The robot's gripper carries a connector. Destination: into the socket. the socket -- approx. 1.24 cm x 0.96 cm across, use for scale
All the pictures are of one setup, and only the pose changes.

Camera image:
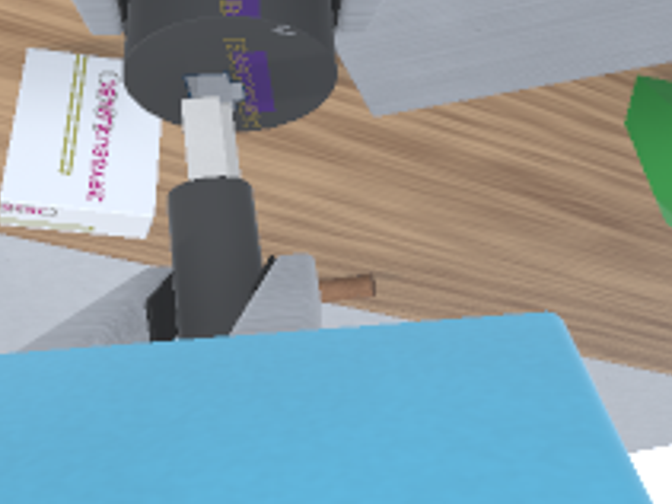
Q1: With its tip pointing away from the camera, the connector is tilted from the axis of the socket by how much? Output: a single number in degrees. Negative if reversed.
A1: -7
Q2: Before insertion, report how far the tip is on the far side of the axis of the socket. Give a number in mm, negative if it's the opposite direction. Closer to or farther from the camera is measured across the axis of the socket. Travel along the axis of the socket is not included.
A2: -0.1
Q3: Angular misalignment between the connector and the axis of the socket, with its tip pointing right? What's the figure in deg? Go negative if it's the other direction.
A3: -7
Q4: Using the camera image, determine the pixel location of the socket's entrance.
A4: (210, 93)

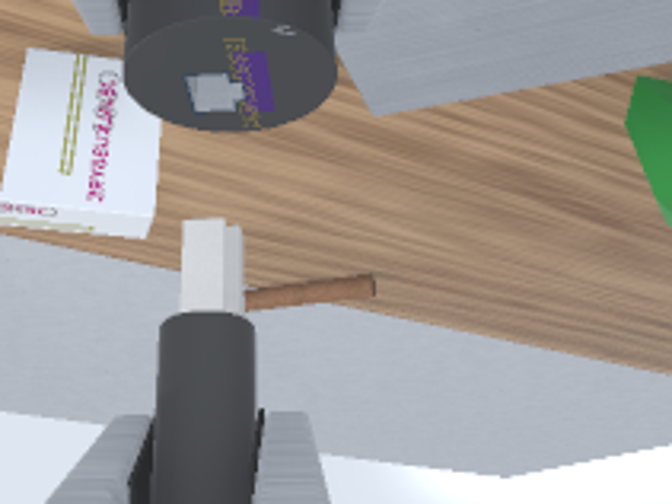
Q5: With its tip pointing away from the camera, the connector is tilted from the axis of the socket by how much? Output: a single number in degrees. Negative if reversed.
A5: 0
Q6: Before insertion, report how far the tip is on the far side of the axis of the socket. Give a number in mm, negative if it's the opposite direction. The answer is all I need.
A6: 0.0
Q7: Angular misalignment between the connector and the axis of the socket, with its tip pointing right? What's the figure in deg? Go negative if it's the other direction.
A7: 0
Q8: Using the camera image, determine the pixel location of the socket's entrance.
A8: (210, 93)

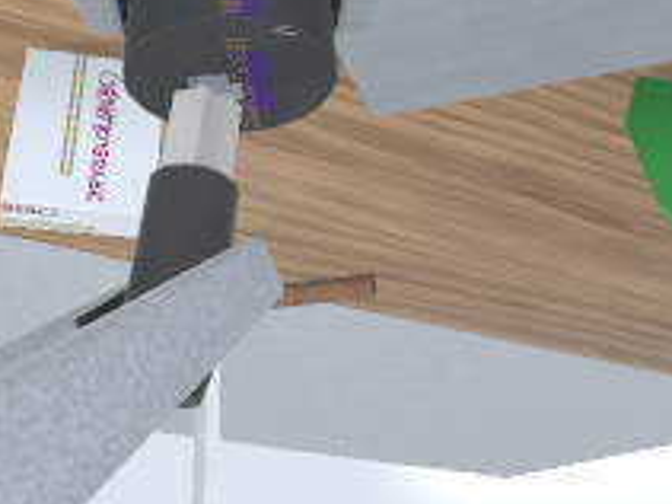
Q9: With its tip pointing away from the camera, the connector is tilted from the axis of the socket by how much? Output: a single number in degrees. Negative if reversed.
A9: -1
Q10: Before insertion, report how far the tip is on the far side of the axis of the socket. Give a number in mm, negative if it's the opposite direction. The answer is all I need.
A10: -4.6
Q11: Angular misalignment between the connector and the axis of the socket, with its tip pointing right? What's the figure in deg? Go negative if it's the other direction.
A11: 7
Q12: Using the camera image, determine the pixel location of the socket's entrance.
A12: (210, 93)

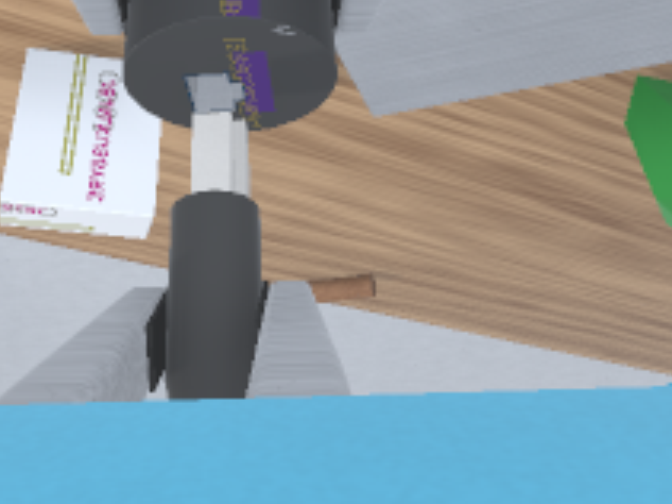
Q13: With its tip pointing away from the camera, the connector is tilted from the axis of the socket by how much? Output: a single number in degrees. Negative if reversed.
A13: -1
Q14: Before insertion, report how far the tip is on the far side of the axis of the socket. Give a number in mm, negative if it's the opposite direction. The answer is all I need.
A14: -1.2
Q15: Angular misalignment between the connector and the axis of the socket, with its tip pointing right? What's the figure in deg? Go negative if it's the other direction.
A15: 0
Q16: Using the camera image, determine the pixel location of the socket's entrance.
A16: (210, 93)
